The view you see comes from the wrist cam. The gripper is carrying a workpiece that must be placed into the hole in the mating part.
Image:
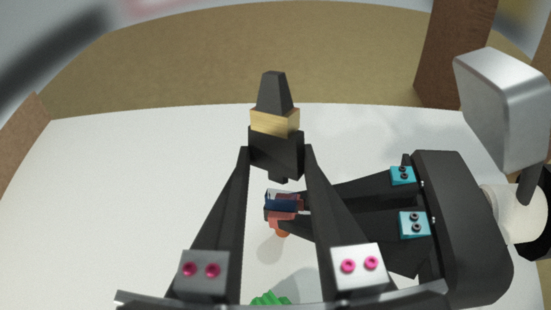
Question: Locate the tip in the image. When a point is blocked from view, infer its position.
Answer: x=276, y=180
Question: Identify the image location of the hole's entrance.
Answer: x=280, y=193
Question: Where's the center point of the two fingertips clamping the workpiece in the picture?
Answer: x=276, y=151
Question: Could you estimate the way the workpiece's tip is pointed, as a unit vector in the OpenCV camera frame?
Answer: [0.03, 0.83, 0.55]
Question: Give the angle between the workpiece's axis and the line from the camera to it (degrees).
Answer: 50 degrees
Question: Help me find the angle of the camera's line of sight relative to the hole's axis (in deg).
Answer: 47 degrees
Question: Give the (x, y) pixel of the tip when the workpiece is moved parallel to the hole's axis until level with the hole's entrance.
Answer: x=277, y=188
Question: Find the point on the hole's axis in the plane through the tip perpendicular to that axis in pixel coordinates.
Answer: x=280, y=186
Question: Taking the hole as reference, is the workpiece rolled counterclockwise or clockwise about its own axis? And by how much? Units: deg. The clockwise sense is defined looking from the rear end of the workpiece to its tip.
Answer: clockwise, 17 degrees
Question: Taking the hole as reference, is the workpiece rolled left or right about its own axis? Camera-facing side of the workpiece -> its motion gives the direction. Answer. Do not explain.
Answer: left
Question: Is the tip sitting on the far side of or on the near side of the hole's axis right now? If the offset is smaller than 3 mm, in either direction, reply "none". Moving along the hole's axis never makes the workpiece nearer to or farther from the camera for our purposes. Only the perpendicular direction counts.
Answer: far side
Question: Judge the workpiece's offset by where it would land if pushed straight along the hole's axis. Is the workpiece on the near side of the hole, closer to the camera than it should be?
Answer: No
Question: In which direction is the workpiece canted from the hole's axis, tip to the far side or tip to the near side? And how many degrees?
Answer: 0 degrees
